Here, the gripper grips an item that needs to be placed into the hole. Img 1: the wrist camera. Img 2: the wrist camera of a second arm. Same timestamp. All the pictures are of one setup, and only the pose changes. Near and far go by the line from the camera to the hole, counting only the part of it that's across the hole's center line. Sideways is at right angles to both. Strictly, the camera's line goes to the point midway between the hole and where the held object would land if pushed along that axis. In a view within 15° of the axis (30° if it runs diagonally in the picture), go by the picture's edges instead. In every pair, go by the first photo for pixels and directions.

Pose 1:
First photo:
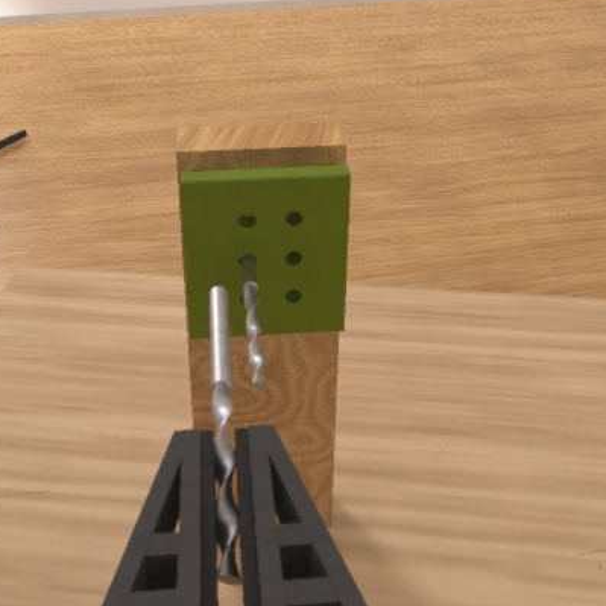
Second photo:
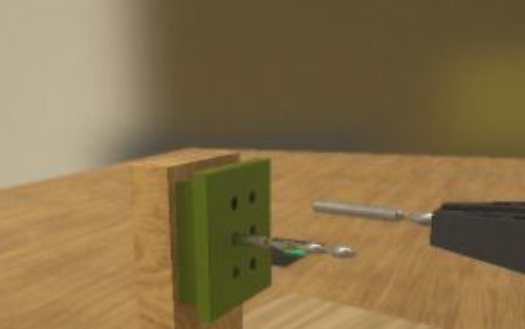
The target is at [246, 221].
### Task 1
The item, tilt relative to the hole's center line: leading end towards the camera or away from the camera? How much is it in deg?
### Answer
2.0 degrees towards

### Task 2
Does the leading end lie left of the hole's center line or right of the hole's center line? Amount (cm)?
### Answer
0.68 cm left

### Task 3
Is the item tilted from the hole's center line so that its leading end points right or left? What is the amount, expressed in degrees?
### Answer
0.3 degrees left

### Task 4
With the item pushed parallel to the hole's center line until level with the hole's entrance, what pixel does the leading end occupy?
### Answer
[215, 211]

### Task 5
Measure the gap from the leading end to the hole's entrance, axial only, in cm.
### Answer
2.86

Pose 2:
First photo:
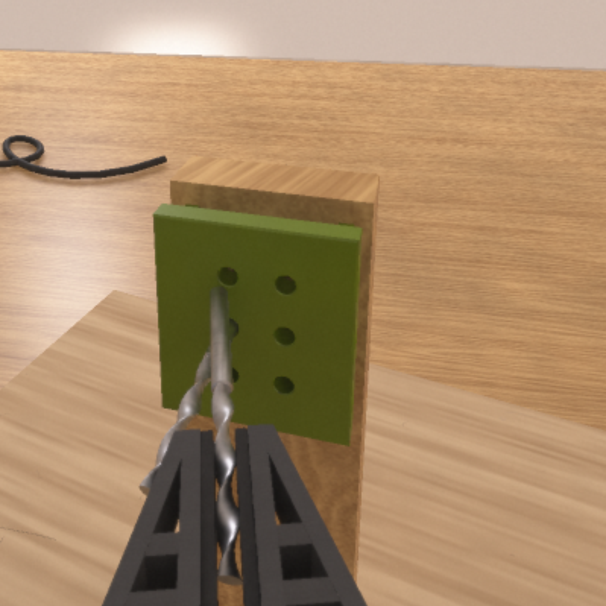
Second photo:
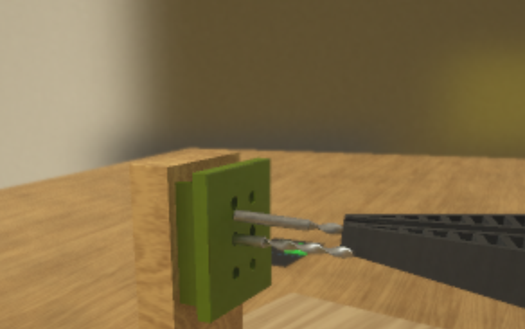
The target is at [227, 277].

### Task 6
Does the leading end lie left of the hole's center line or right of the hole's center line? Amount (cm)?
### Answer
0.02 cm left

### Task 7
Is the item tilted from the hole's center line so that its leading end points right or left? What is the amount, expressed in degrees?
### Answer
20.0 degrees left

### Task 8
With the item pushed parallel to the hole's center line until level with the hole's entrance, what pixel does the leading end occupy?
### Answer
[219, 290]

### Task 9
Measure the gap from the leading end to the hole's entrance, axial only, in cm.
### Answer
0.06

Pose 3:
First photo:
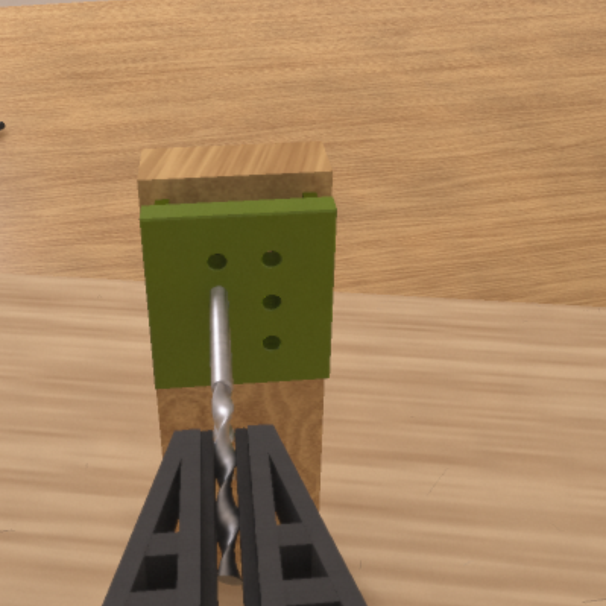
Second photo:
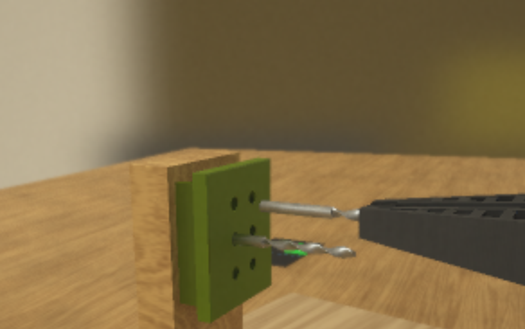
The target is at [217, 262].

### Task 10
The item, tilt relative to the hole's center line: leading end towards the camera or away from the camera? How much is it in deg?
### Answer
0.0 degrees

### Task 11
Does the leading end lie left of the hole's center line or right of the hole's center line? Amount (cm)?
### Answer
0.00 cm

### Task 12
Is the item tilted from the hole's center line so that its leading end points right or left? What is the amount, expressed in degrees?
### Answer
0.0 degrees

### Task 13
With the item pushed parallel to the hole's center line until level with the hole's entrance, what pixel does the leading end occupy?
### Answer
[217, 262]

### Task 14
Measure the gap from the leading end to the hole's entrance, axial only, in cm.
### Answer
0.89
